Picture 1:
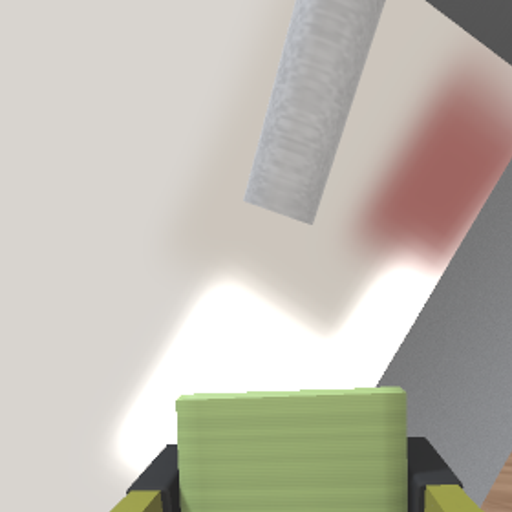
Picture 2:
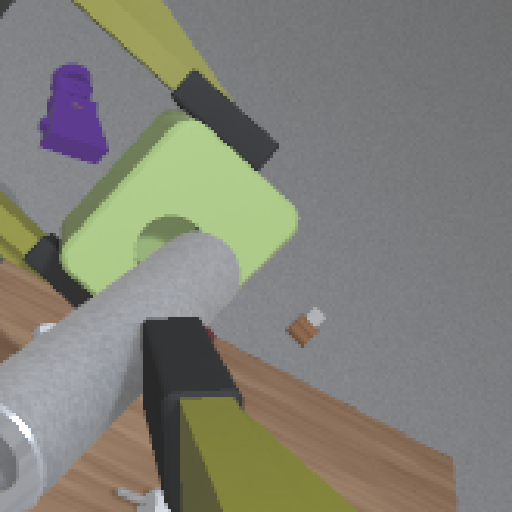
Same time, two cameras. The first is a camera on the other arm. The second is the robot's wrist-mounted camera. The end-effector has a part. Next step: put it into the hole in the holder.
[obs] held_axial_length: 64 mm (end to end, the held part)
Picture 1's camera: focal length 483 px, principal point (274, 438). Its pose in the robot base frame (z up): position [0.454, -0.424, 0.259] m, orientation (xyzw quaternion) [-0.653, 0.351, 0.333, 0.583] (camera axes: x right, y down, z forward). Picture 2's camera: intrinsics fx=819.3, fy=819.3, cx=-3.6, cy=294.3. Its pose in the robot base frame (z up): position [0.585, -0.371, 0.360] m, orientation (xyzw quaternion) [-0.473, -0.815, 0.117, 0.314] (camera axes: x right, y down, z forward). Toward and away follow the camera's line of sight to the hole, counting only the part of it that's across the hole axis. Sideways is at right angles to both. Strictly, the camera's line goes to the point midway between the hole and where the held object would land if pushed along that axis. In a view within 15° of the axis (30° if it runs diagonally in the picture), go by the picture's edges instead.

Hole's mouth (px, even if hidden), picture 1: (304, 391)
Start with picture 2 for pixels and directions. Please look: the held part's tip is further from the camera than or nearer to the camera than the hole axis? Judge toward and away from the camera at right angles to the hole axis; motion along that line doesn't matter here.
Nearer
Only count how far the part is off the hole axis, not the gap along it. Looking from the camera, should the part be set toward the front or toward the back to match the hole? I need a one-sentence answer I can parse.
It should be set toward the back.
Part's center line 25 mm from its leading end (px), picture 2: (137, 325)
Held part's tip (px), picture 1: (278, 213)
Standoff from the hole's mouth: 33.2 mm
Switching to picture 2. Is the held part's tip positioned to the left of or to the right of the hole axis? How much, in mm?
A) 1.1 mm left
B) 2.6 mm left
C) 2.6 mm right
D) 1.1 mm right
C
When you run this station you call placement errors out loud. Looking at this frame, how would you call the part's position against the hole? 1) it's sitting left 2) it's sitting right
2
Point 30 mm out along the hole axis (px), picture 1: (299, 235)
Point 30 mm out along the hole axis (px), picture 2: (193, 295)
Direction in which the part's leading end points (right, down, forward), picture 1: [-0.30, 0.86, 0.41]
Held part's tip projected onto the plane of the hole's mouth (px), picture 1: (283, 391)
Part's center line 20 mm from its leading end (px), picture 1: (314, 89)
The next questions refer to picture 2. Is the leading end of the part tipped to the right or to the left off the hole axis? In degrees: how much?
26 degrees right
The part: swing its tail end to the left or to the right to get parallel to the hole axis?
Right
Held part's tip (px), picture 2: (198, 272)
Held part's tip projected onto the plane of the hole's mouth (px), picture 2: (171, 226)
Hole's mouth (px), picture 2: (170, 250)
